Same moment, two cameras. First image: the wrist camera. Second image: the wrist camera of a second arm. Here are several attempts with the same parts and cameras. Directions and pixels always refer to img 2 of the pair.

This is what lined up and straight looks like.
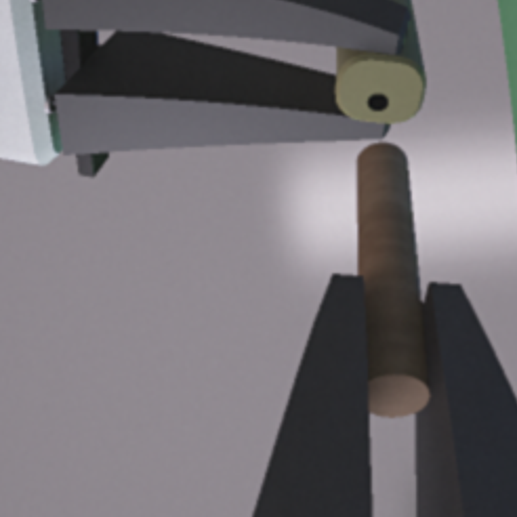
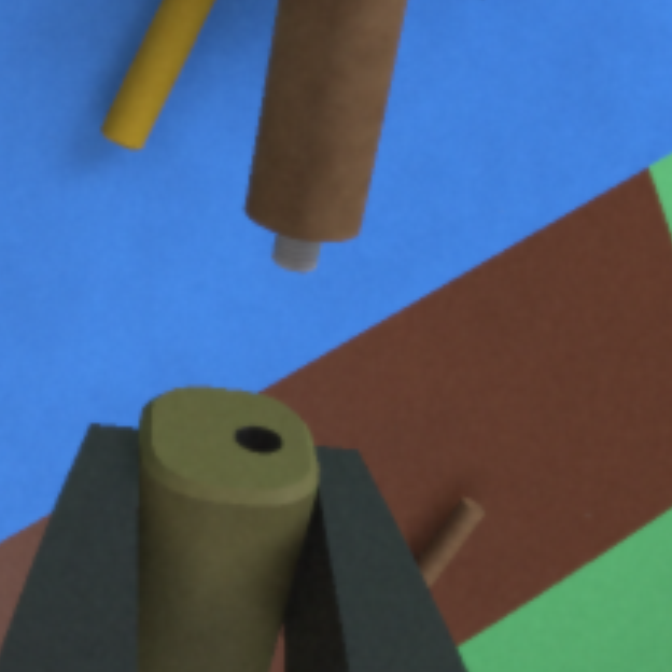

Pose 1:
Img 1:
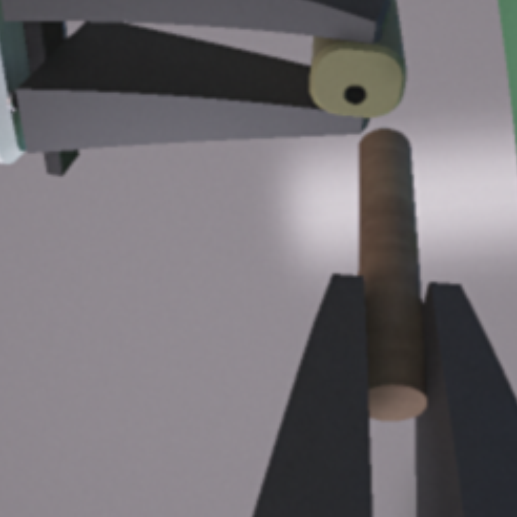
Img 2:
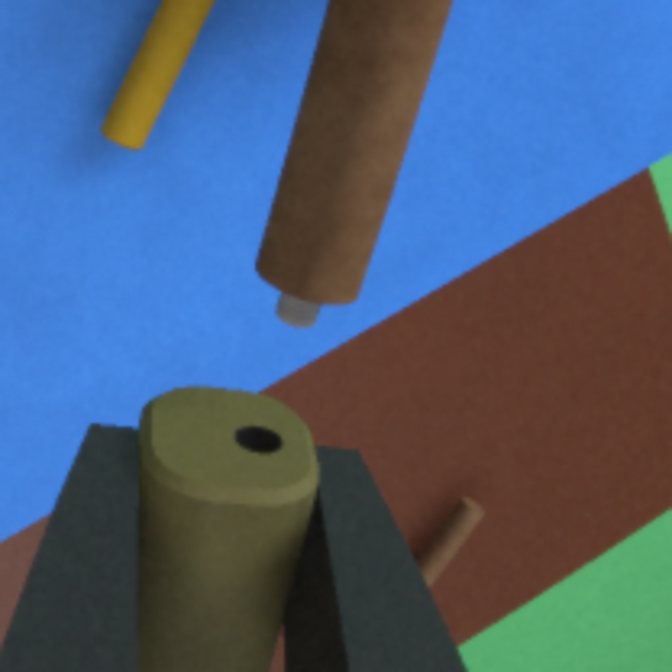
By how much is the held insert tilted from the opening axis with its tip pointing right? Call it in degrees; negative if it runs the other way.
-5
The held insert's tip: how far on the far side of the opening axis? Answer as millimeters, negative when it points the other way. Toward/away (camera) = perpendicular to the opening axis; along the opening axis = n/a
6.8
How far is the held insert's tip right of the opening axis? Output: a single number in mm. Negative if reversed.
1.2
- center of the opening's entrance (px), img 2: [258, 439]
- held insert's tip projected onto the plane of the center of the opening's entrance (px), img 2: [276, 409]

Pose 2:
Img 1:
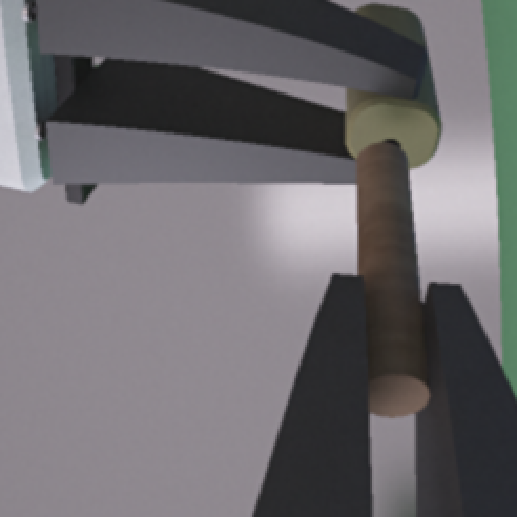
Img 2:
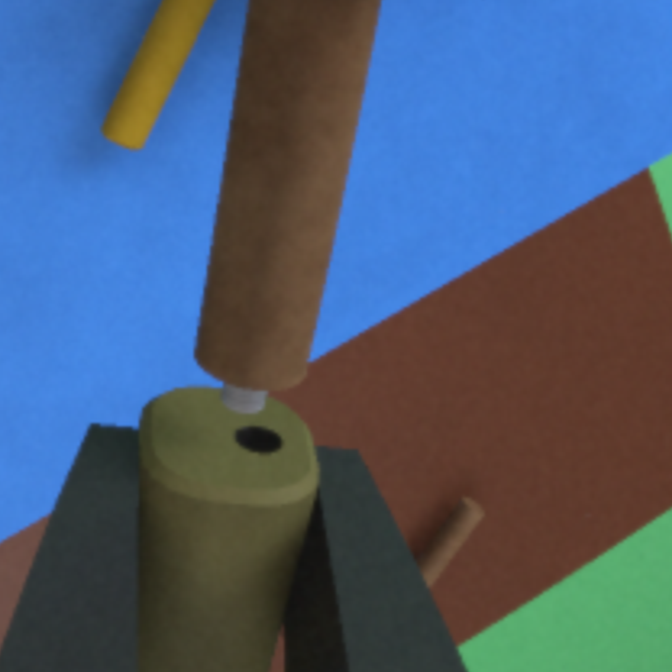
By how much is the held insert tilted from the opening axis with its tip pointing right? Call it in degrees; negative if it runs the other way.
0
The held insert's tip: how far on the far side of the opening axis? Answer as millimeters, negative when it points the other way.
-3.3
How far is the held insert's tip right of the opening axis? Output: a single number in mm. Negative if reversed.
-2.4
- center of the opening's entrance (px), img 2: [258, 439]
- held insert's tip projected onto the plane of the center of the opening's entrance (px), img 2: [232, 451]

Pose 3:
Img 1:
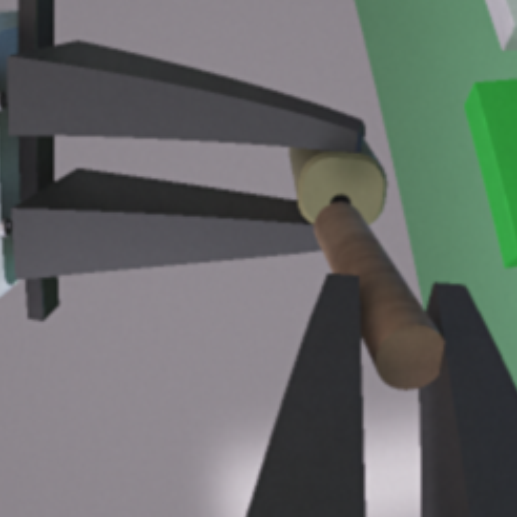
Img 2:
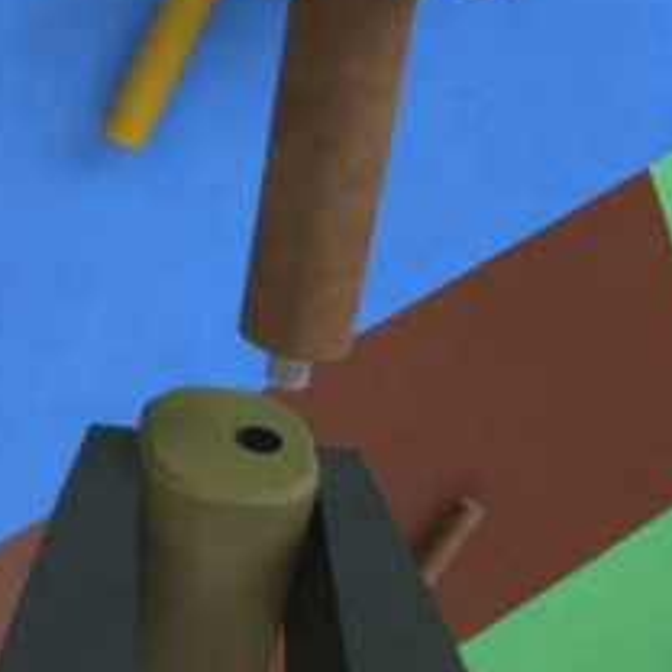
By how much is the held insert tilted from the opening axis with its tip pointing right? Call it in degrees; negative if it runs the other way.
1
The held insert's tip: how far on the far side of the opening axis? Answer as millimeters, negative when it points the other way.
-1.8
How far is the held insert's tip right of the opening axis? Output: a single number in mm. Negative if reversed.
1.5
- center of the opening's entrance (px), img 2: [258, 439]
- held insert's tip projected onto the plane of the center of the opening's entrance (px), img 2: [270, 451]

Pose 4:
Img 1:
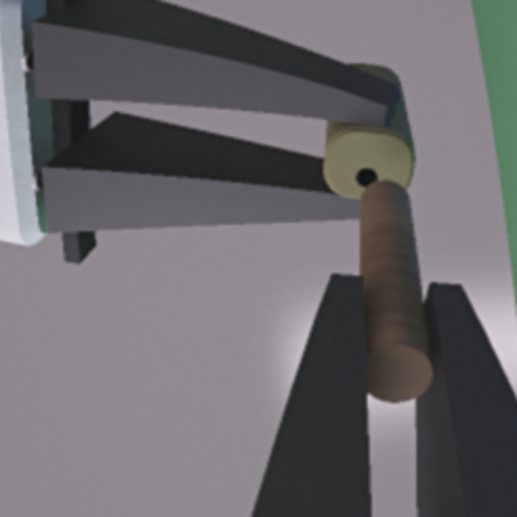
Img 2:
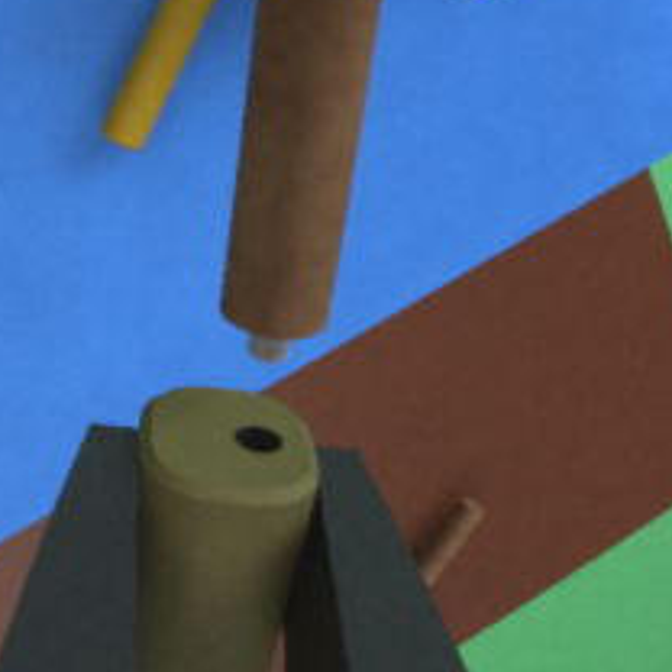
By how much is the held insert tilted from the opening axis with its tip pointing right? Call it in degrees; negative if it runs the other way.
2
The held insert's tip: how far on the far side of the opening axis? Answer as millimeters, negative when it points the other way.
3.8
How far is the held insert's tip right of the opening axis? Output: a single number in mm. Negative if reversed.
-0.9
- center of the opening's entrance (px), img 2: [258, 439]
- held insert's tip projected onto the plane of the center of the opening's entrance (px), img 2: [254, 419]

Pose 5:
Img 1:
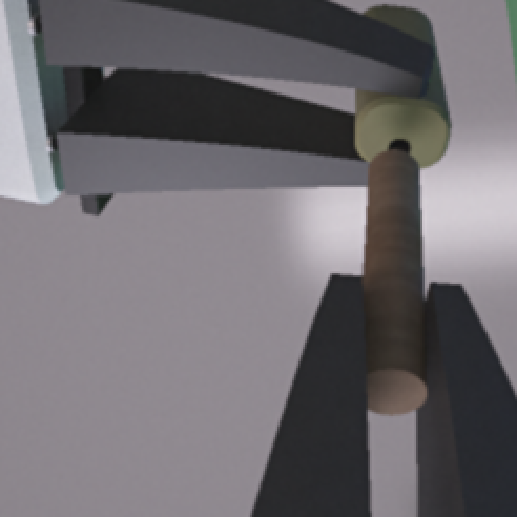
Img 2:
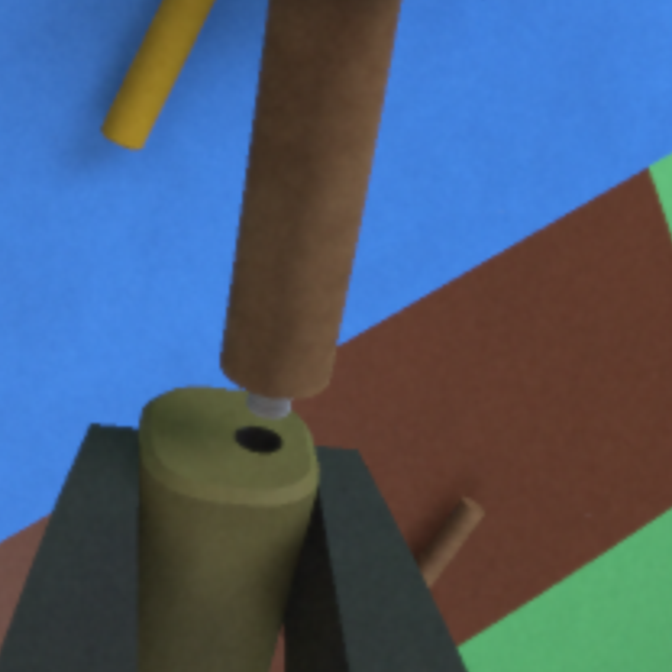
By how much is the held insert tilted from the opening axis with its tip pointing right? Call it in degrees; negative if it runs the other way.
1
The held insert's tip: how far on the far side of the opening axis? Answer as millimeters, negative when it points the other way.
-1.4
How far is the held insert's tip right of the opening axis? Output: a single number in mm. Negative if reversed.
0.3
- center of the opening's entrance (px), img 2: [258, 439]
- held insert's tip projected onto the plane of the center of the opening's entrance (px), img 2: [259, 447]
